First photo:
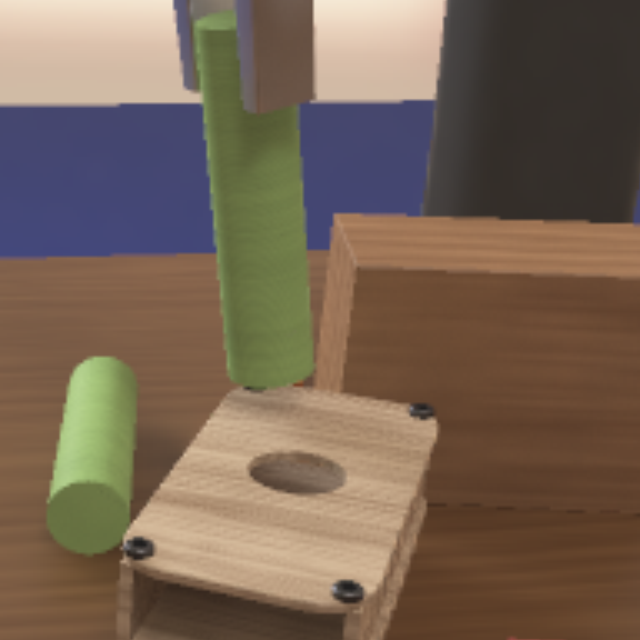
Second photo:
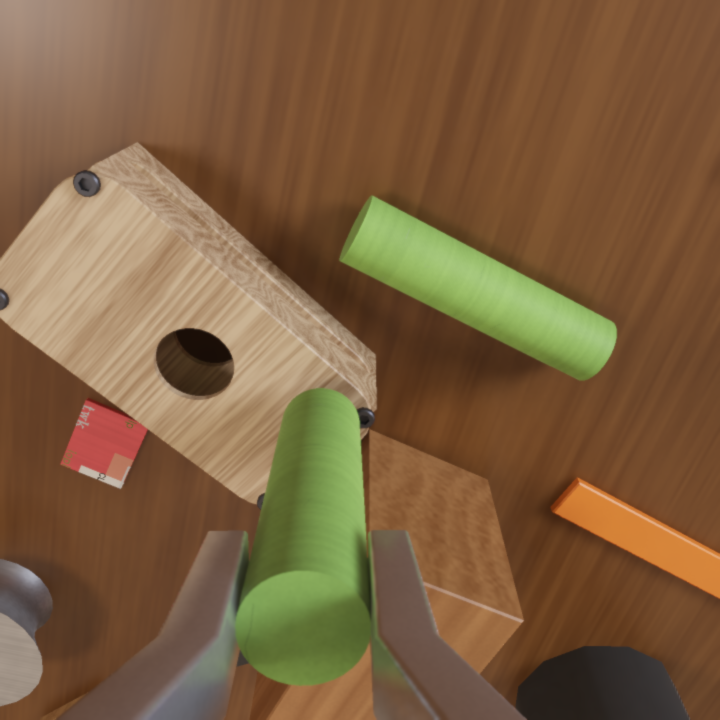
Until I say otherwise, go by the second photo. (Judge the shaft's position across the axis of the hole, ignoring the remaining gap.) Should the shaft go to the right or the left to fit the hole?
It should go to the left.
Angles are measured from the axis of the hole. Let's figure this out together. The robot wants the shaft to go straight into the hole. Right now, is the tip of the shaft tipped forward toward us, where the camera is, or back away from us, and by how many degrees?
Back away from us, 10 degrees.
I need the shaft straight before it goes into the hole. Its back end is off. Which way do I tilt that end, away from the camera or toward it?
Away from the camera.
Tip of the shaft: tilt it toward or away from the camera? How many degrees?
Toward, 10°
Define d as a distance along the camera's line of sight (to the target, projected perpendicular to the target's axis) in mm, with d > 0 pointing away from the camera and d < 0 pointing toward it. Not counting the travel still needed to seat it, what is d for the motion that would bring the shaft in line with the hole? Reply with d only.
-1.5
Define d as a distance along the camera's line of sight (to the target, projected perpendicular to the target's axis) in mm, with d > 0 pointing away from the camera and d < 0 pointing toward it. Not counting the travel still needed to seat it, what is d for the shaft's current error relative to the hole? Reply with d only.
1.5
